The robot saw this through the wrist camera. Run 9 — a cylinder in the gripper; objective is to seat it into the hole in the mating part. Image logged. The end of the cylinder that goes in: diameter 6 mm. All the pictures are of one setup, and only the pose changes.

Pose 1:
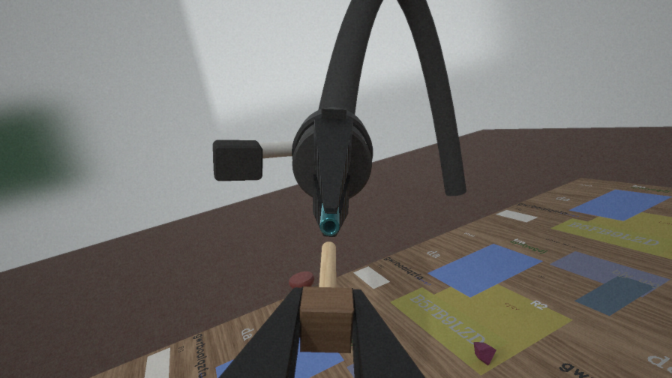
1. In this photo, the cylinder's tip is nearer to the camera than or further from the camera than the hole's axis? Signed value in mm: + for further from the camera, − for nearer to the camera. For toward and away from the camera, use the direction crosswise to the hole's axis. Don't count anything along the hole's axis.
0.0
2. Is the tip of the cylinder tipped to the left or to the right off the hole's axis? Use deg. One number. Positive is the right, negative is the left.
0
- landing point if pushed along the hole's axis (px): (329, 227)

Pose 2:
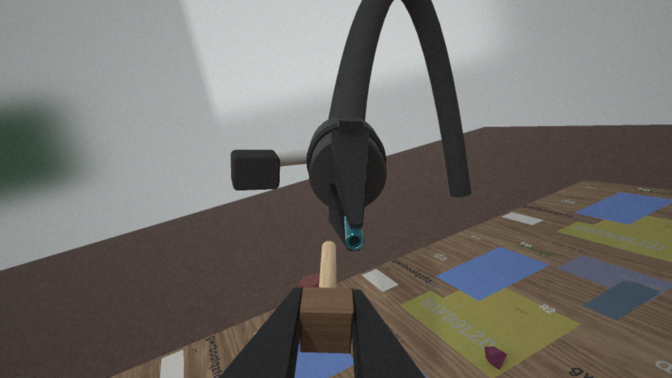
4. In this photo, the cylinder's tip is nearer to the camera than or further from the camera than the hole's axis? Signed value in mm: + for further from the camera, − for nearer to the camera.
-10.9
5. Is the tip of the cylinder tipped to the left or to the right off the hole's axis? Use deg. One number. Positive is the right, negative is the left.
0
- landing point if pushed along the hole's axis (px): (329, 223)

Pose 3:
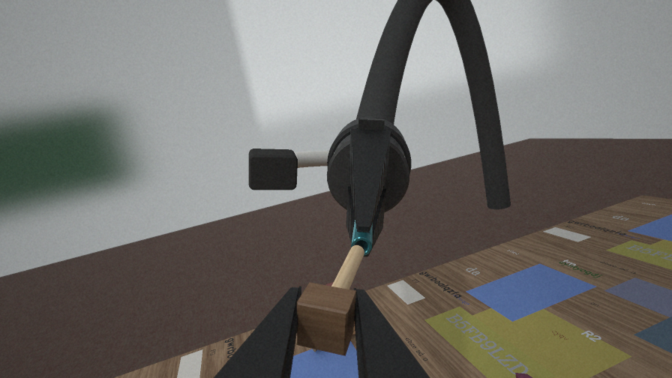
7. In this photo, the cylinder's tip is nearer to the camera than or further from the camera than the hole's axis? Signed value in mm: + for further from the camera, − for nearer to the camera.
-3.2
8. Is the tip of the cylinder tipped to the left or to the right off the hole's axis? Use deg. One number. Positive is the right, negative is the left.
9
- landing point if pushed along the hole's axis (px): (358, 240)

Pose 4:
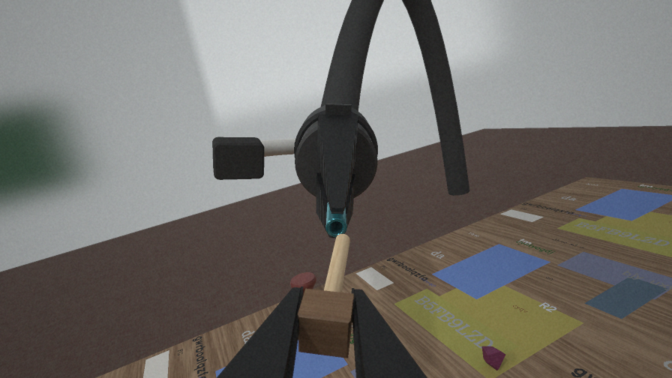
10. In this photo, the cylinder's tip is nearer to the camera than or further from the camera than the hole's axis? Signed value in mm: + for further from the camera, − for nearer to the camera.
-0.3
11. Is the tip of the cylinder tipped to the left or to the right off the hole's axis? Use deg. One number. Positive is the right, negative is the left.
8
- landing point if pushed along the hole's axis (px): (342, 227)

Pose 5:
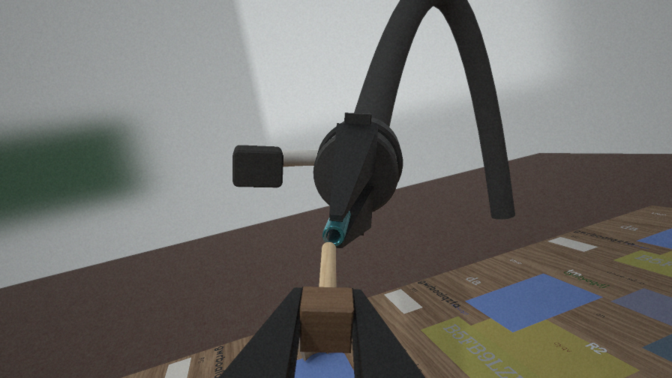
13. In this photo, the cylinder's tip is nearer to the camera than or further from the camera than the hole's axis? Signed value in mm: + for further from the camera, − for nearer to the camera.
5.3
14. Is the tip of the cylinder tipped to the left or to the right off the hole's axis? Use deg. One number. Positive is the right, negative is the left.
-8
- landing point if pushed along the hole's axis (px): (329, 247)

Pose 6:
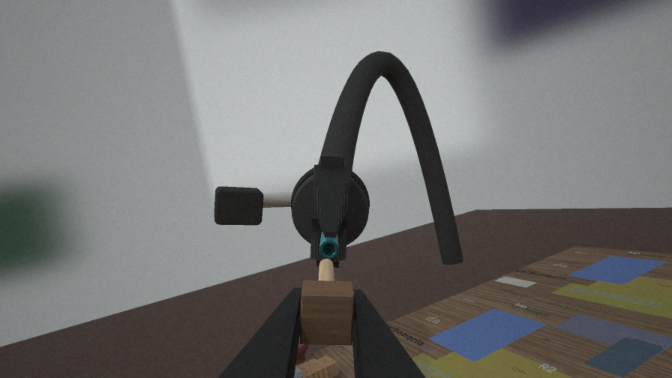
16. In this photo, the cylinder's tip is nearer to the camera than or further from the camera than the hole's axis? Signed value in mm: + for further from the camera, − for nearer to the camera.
1.0
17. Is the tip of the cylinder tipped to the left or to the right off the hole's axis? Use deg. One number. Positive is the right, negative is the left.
-1
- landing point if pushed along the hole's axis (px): (326, 251)

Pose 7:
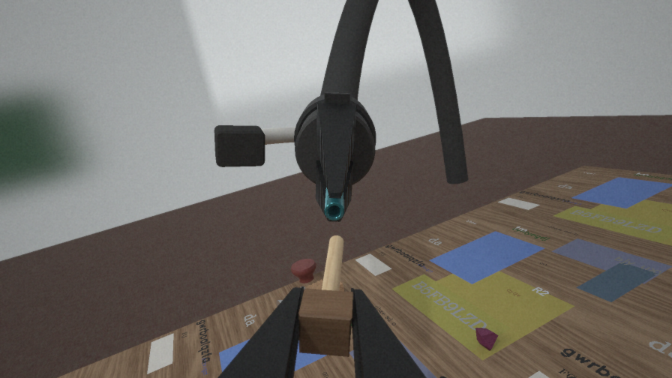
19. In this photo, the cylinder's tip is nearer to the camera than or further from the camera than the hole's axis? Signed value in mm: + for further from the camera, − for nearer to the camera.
3.8
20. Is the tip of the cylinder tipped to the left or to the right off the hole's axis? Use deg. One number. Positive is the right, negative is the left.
4
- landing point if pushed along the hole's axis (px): (336, 219)

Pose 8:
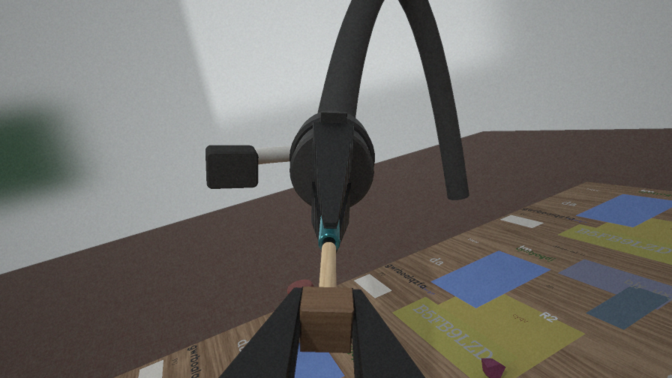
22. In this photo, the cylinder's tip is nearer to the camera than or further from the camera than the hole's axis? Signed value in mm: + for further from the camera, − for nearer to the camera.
0.0
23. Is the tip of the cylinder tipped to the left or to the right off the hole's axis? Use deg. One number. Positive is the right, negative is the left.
0
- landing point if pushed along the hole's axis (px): (329, 243)
